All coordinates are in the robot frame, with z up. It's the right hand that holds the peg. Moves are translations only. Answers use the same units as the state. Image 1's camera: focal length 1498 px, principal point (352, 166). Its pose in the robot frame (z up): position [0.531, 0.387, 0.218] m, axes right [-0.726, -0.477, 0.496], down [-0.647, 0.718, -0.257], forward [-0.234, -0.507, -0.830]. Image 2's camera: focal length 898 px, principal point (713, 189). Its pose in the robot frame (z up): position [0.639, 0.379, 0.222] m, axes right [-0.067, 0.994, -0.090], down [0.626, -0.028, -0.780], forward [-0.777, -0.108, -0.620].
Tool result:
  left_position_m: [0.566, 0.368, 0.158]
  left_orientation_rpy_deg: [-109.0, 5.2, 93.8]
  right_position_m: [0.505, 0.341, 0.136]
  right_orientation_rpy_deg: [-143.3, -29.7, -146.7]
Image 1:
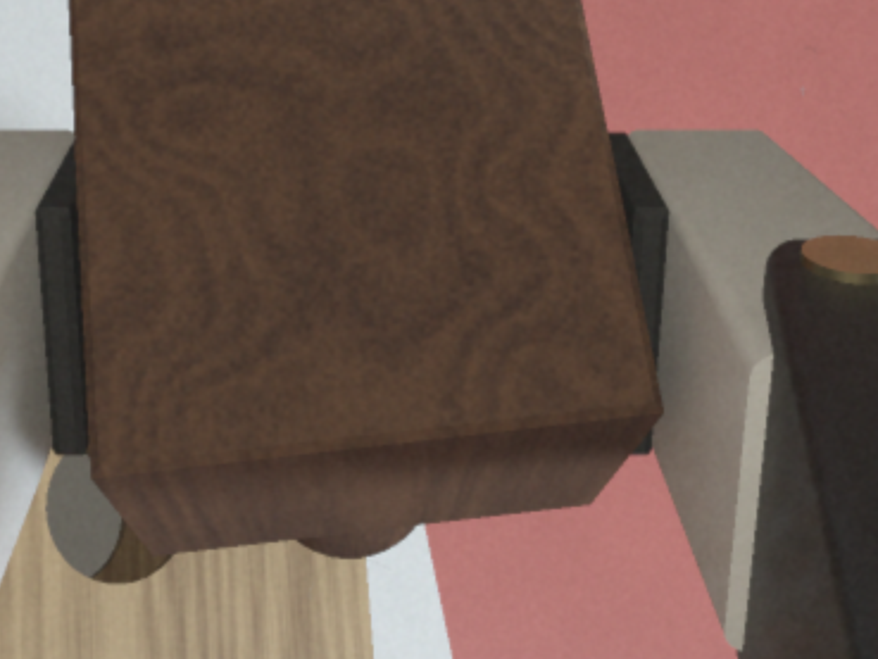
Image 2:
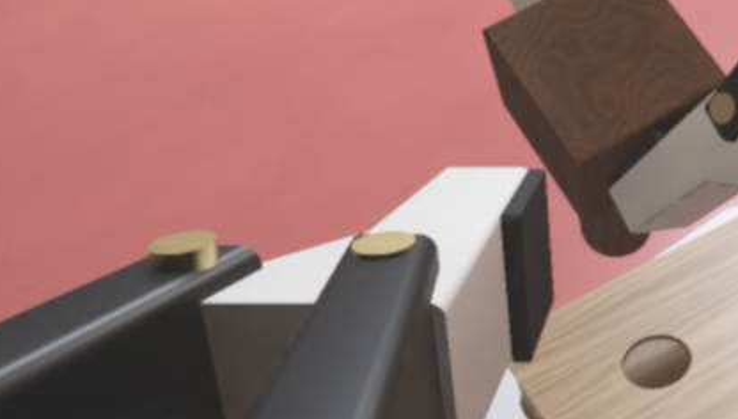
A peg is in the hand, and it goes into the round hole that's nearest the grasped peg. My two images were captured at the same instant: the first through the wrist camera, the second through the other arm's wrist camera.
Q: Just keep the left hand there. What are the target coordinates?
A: [0.566, 0.368, 0.158]
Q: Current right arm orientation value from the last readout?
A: [-143.3, -29.7, -146.7]
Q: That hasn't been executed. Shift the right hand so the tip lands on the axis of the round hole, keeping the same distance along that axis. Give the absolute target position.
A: [0.512, 0.346, 0.136]
